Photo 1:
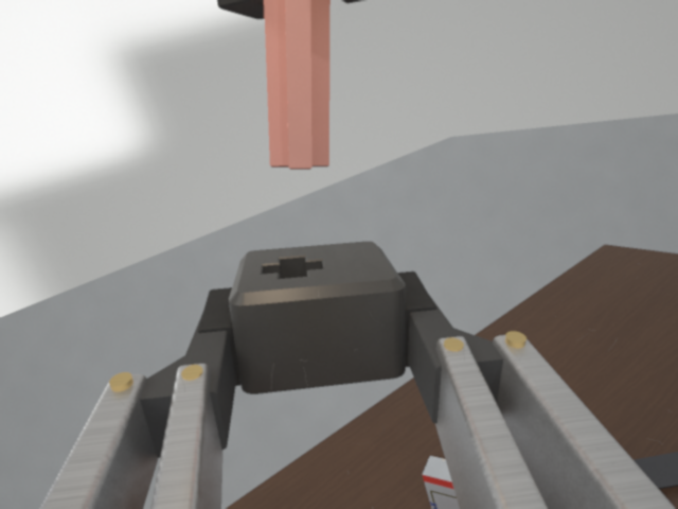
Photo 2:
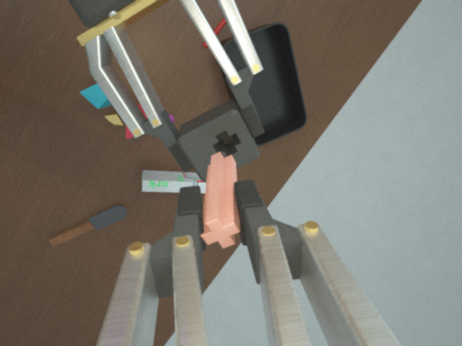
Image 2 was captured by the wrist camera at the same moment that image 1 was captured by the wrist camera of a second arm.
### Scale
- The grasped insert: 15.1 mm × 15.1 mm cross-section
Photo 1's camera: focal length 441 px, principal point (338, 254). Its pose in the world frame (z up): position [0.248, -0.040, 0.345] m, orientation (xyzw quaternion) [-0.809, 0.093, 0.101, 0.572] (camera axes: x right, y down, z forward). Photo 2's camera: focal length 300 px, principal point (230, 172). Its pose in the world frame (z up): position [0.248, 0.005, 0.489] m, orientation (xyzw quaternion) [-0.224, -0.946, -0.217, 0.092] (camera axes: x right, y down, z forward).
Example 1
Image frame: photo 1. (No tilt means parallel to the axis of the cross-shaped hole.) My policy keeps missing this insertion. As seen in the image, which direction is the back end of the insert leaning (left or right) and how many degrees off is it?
Right, 3.7 degrees
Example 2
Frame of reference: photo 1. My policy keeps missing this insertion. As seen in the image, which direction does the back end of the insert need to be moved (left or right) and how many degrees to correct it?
Left, 3.7 degrees
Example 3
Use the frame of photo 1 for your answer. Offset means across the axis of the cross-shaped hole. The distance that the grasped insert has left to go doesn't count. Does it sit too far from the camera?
No.
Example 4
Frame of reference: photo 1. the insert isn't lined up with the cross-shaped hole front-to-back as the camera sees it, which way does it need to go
back, away from the camera
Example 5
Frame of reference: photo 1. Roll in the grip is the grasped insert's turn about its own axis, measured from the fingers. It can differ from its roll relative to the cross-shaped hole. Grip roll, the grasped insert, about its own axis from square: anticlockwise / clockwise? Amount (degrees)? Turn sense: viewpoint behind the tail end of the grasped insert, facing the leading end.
Anticlockwise, 24.2 degrees
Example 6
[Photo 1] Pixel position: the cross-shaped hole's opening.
(292, 266)
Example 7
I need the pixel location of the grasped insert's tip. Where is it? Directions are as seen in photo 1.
(299, 166)
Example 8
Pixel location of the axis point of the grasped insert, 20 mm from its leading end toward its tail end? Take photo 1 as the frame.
(298, 83)
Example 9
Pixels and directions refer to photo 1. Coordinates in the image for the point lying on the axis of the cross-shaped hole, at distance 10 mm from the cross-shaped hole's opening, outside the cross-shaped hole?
(289, 232)
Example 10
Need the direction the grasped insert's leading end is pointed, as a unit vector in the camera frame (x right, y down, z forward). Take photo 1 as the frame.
[-0.01, 0.95, 0.31]
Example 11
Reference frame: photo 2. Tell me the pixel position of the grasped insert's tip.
(221, 163)
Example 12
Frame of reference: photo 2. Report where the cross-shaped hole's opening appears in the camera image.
(226, 144)
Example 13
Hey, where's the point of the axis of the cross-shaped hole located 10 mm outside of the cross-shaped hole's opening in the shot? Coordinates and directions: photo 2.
(227, 150)
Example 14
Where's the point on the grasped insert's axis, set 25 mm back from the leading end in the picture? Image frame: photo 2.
(221, 187)
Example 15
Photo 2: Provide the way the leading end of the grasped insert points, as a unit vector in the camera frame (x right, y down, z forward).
[-0.02, -0.50, 0.87]
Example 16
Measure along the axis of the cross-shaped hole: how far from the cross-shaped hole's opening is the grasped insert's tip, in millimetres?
28.2 mm
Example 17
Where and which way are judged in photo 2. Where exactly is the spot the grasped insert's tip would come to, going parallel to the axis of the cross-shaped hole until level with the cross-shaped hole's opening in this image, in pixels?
(219, 144)
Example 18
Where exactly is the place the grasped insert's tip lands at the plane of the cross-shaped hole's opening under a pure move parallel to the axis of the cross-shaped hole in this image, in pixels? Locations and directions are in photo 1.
(307, 267)
